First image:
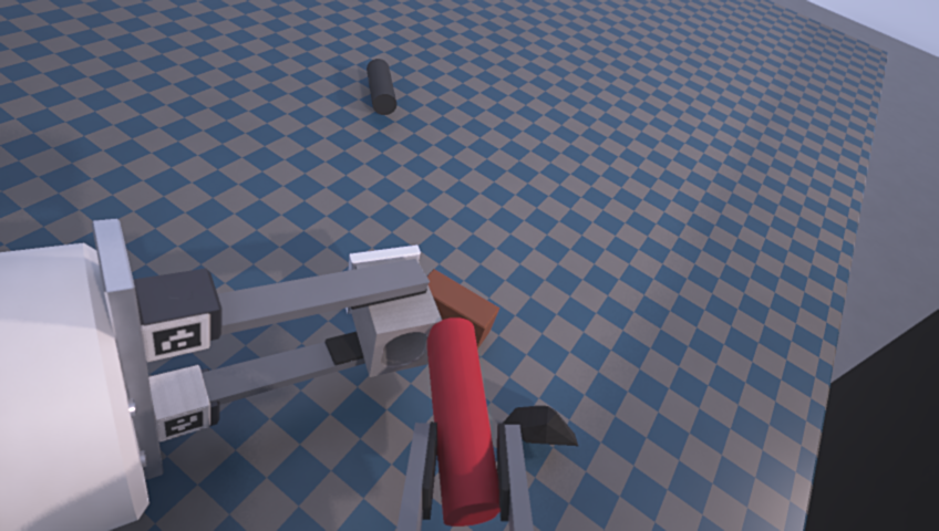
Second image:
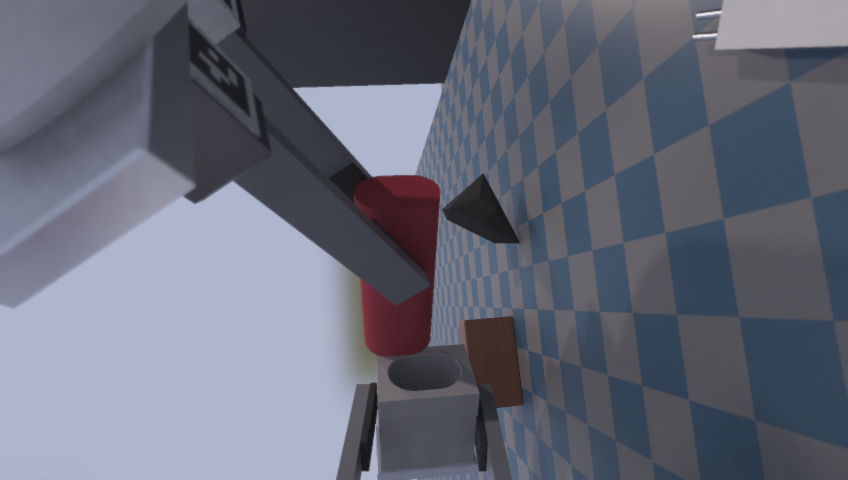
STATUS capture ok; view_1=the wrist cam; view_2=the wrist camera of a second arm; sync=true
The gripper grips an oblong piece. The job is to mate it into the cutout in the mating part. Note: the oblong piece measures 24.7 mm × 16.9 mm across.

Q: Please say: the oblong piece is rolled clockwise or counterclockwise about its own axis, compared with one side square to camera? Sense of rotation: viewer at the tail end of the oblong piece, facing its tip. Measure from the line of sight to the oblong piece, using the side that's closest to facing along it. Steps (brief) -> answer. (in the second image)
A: Across its tip, its midline runs from [364, 339] to [429, 335]
Square to the camera, that would run from [364, 337] to [430, 336]
So it's rolled about 4° counterclockwise
Final answer: counterclockwise
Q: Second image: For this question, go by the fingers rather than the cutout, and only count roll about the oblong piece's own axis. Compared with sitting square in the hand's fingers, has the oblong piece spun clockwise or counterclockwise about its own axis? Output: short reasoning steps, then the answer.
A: Across its tip, its midline runs from [364, 339] to [429, 335]
Square in the fingers, that would run from [365, 345] to [428, 329]
So it's rolled about 13° clockwise
Final answer: clockwise
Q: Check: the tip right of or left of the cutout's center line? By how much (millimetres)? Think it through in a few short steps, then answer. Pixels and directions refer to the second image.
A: Tip at [397, 337], cutout at [424, 370]
Gap along the axis ≈ 2.1 mm
Pushed straight in, it lands at [397, 341]
Its miss has a component of 27.4 px left
Scale that way ≈ 2.77 px/mm
Offset = 27.4 / 2.77 = 9.9 mm
Final answer: 9.9 mm left
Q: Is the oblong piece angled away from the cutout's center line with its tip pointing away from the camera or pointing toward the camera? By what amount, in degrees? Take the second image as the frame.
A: 13° away
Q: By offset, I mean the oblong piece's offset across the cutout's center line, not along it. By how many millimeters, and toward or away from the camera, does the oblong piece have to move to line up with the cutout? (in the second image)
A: 15.7 mm toward the camera.
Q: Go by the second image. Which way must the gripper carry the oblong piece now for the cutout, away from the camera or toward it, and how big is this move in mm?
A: Toward the camera, 15.7 mm.
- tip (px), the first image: [449, 335]
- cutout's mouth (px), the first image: [404, 350]
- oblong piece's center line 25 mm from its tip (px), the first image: [457, 394]
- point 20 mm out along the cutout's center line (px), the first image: [419, 396]
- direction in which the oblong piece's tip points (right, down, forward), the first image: [-0.13, -0.77, 0.63]
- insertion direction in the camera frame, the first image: [-0.35, -0.76, 0.54]
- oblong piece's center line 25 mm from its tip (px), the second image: [397, 290]
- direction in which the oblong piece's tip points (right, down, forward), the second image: [-0.03, 0.76, 0.65]
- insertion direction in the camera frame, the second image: [-0.02, 0.89, 0.45]
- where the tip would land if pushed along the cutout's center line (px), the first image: [448, 331]
